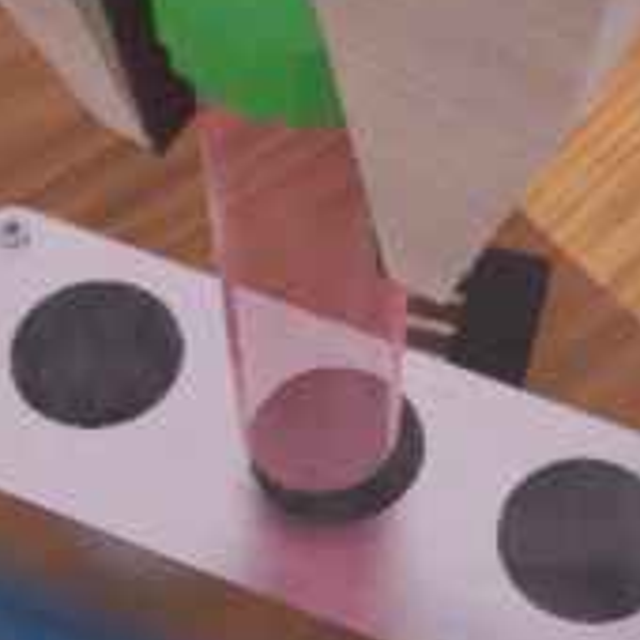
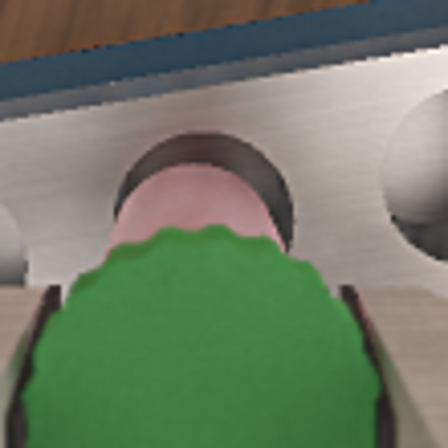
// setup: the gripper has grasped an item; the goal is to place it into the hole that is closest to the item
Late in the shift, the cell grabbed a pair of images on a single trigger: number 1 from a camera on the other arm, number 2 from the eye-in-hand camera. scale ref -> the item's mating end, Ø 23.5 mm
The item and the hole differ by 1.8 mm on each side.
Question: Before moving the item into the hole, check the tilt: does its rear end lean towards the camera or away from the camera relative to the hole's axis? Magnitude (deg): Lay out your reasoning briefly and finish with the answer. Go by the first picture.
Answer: Tip at (318, 423)
50 mm back along its center line: (312, 210)
If it were straight, that would be at (306, 213)
The difference has a component of 2.4 px away from the camera
At about 7.01 px/mm, that's 2.4 / 7.01 = 0.3 mm
Its rear end leans asin(0.3 / 50) = 0° that way
Answer: 0 deg

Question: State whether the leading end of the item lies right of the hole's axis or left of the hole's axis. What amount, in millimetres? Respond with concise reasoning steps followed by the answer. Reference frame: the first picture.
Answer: Tip at (318, 423), hole at (336, 443)
Gap along the axis ≈ 7.8 mm
Pushed straight in, it lands at (320, 448)
Its miss has a component of 16.0 px left
Scale that way ≈ 6.61 px/mm
Offset = 16.0 / 6.61 = 2.4 mm
Answer: 2.4 mm left

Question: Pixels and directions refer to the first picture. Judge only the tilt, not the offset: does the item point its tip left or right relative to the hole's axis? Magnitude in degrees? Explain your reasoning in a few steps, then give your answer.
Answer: Tip at (318, 423)
50 mm back along its center line: (312, 210)
If it were straight, that would be at (306, 213)
The difference has a component of 6.2 px right
At about 8.61 px/mm, that's 6.2 / 8.61 = 0.7 mm
Its rear end leans asin(0.7 / 50) = 1° that way, so its tip points left
Answer: 1 deg left

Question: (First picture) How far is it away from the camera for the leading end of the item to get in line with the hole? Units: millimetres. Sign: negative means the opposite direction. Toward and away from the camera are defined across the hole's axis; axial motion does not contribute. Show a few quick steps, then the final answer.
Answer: Tip at (318, 423), hole at (336, 443)
Gap along the axis ≈ 7.8 mm
Pushed straight in, it lands at (320, 448)
Its miss has a component of 4.9 px towards the camera
Scale that way ≈ 5.82 px/mm
Offset = 4.9 / 5.82 = 0.8 mm
Answer: 0.8
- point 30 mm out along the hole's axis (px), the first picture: (332, 336)
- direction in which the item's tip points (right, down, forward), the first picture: [-0.04, 0.43, 0.90]
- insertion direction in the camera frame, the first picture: [-0.02, 0.42, 0.91]
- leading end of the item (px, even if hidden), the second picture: (194, 244)
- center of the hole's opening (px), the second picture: (204, 221)
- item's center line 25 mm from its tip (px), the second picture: (195, 274)
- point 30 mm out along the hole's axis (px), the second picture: (205, 257)
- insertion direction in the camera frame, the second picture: [0.00, -0.06, 1.00]
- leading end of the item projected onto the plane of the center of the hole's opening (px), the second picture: (194, 235)

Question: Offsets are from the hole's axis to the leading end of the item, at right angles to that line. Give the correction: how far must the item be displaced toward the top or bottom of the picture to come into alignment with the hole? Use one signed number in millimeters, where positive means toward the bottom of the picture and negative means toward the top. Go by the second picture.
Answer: -2.1 mm

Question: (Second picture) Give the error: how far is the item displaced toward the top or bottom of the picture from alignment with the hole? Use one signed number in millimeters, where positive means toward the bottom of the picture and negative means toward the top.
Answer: +2.1 mm
